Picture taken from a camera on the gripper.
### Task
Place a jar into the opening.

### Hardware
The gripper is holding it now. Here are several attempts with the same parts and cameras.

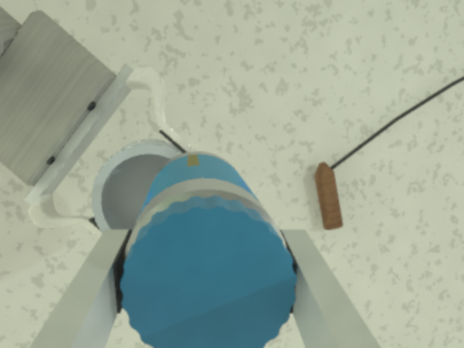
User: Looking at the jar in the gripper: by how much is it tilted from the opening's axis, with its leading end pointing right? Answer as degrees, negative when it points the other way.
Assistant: 3
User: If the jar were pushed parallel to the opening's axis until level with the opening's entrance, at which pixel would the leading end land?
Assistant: (197, 197)
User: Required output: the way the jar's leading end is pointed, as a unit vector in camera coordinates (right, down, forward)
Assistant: [-0.04, -0.33, 0.94]
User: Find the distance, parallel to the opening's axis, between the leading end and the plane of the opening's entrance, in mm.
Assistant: Unclear when looking along the axis: roughly 0 to 7 mm. A side view would settle it.

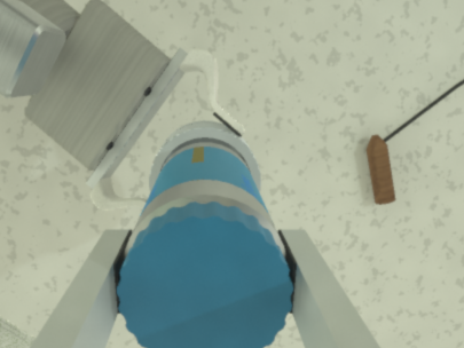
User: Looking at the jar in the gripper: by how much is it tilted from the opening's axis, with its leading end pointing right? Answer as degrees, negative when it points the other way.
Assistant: 0
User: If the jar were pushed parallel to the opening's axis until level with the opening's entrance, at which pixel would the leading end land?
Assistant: (205, 185)
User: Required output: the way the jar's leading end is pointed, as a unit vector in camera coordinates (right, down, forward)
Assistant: [0.00, -0.38, 0.92]
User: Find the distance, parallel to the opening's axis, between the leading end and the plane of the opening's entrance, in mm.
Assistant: Unclear when looking along the axis: roughly 0 to 15 mm. A side view would settle it.

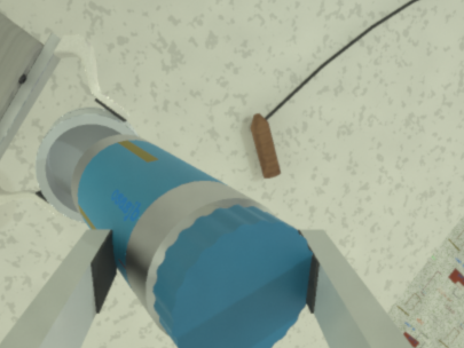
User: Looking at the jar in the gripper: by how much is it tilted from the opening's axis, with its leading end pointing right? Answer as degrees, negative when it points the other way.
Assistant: -14
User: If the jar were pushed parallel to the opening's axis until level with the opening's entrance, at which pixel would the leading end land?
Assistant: (119, 171)
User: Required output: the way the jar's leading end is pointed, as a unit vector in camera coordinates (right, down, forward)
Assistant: [-0.47, -0.40, 0.79]
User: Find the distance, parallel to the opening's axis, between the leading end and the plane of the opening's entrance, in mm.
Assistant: Unclear when looking along the axis: roughly 7 to 31 mm. A side view would settle it.

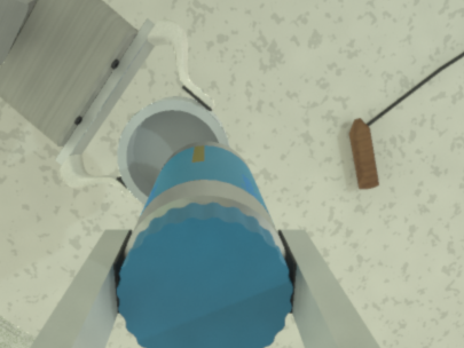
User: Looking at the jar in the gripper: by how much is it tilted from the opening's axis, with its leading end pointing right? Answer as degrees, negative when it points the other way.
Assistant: 0
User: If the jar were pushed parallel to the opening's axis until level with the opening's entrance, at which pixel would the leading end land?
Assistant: (205, 183)
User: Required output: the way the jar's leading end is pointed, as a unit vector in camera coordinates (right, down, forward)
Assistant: [0.00, -0.39, 0.92]
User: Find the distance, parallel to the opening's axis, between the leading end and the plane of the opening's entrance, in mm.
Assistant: Unclear when looking along the axis: roughly 0 to 16 mm. A side view would settle it.

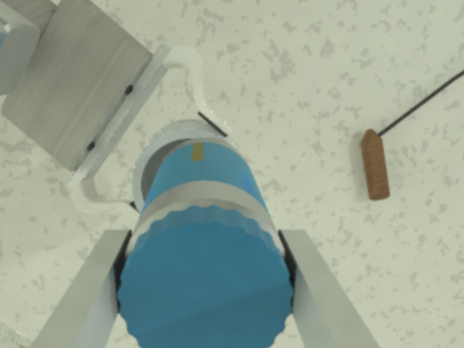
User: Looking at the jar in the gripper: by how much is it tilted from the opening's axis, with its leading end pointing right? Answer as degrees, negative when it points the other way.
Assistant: 0
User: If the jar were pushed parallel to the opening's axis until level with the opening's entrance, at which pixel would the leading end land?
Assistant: (204, 184)
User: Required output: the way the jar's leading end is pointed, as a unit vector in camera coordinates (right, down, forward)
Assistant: [0.00, -0.41, 0.91]
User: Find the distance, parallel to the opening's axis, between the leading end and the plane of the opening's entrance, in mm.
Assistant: 1.8 mm

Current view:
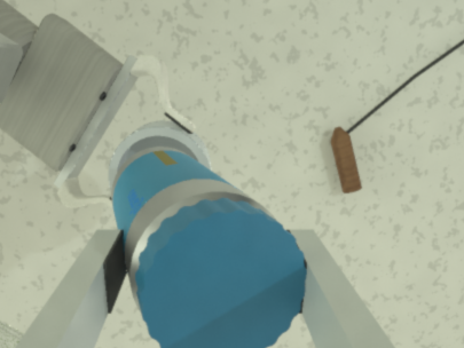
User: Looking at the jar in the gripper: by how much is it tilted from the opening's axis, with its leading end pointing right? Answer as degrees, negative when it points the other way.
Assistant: -15
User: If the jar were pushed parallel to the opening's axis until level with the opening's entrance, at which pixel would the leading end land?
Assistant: (165, 180)
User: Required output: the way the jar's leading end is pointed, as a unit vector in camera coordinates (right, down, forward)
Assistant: [-0.26, -0.35, 0.90]
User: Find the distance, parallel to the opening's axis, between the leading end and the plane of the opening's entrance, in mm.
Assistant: Unclear when looking along the axis: roughly 12 to 36 mm. A side view would settle it.
